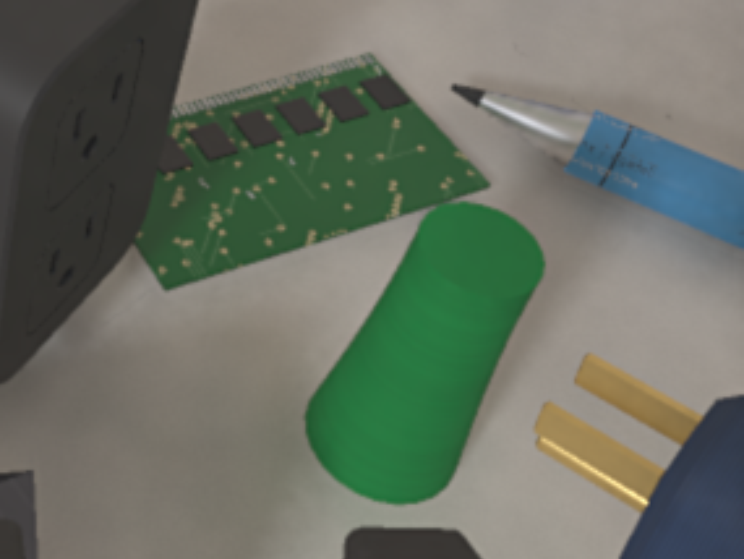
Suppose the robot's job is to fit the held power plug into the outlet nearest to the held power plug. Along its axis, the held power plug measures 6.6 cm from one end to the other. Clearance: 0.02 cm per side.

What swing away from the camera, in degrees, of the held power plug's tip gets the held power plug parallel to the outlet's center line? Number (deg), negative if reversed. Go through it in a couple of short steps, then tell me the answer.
If it were straight, the held power plug would be seen about 92° from end-on
It's seen about 82° from end-on
Its rear end leans 92 - 82 = 10° toward the camera, so its tip points away from the camera
Answer: -10
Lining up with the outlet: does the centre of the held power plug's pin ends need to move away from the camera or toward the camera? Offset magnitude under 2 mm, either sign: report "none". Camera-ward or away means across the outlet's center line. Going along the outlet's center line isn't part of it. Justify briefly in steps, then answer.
Tip at (551, 411), outlet at (94, 125)
Gap along the axis ≈ 88.1 mm
Pushed straight in, it lands at (81, 137)
Its miss has a component of 5.7 px toward the camera
Scale that way ≈ 1.74 px/mm
Offset = 5.7 / 1.74 = 3.3 mm
Answer: Away
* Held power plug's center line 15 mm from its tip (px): (649, 470)
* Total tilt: 10°
